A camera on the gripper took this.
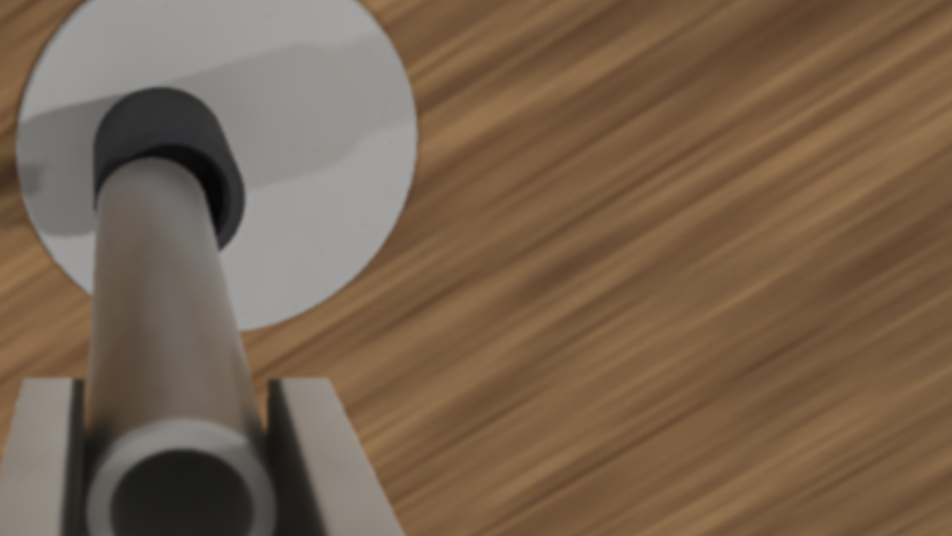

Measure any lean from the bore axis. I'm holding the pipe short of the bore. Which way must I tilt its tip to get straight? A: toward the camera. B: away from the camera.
A
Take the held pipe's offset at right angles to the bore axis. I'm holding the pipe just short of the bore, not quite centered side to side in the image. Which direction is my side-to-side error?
Leftward.
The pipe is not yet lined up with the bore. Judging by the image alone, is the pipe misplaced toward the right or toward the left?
Toward the left
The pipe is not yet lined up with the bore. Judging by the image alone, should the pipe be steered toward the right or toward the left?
Toward the right
